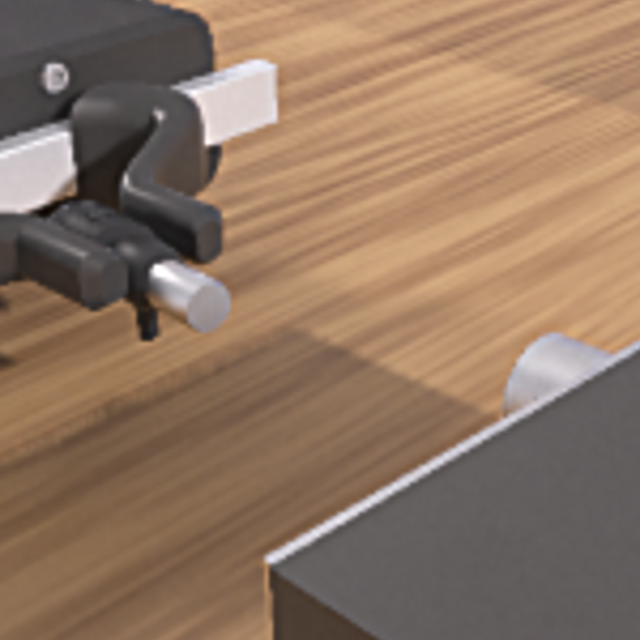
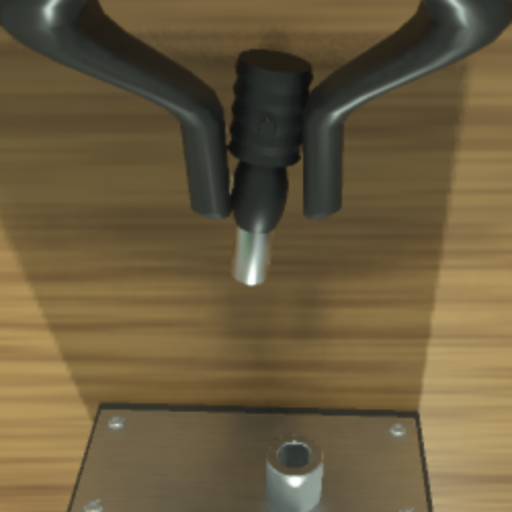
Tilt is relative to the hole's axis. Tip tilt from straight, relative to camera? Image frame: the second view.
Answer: 3° toward the camera.
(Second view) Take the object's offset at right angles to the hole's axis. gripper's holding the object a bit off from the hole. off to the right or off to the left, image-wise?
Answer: to the left
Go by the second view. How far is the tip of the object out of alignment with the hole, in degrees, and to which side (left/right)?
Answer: 7 degrees, left
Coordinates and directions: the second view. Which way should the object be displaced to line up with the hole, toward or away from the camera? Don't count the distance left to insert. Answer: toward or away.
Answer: toward
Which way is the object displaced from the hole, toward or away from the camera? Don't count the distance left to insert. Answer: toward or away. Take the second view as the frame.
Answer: away
